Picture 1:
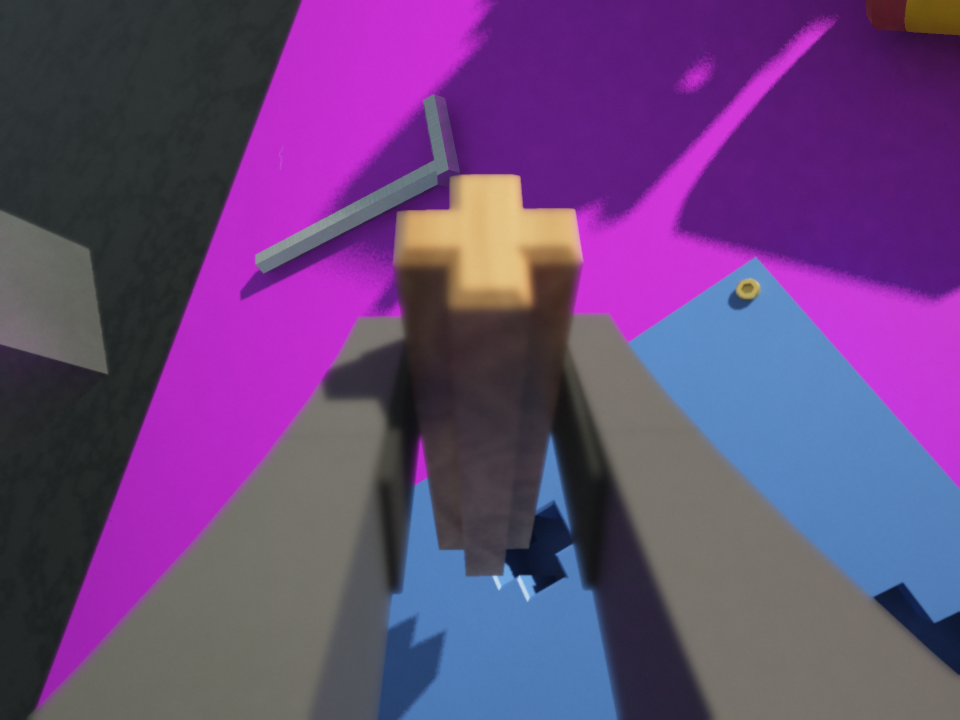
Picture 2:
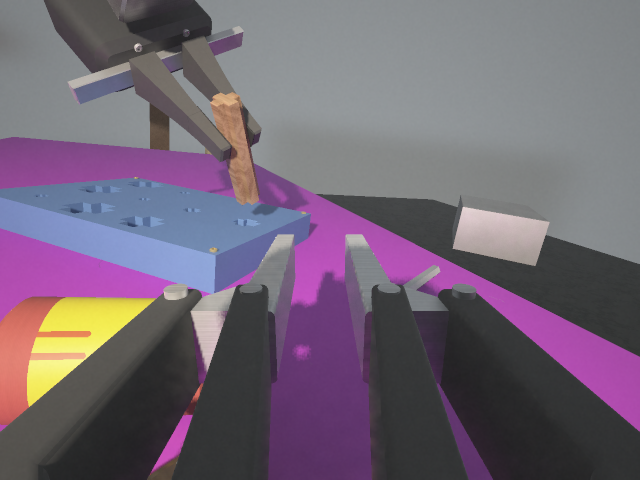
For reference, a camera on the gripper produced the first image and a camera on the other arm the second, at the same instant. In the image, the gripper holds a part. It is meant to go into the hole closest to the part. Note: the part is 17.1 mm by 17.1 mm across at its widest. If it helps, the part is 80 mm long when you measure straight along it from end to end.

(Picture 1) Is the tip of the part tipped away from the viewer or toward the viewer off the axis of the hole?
Away
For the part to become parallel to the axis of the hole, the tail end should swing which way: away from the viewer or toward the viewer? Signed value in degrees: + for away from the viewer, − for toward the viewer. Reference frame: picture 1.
26
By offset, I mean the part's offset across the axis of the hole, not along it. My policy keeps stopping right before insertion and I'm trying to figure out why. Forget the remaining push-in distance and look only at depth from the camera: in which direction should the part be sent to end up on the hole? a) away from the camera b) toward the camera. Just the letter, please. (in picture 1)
b
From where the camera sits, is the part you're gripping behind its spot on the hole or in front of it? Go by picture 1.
Behind
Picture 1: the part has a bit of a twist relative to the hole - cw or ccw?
cw
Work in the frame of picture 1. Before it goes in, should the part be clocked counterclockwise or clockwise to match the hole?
counterclockwise
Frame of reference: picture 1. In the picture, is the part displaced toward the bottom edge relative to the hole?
No
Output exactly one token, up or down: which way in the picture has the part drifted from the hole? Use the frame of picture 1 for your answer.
up
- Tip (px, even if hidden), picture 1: [483, 533]
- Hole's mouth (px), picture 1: [526, 544]
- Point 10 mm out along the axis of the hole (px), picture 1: [506, 543]
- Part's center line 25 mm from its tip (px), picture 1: [484, 479]
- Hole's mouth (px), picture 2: [245, 222]
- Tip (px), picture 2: [248, 198]
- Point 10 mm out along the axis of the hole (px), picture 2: [246, 210]
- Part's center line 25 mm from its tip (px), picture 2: [242, 172]
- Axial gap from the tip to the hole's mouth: 19 mm
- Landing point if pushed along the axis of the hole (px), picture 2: [247, 222]
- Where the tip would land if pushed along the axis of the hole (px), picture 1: [523, 538]
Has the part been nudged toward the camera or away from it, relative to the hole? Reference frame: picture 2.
Toward it
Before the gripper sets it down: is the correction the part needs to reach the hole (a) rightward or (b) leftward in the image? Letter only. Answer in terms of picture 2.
b
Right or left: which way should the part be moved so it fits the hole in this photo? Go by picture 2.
left
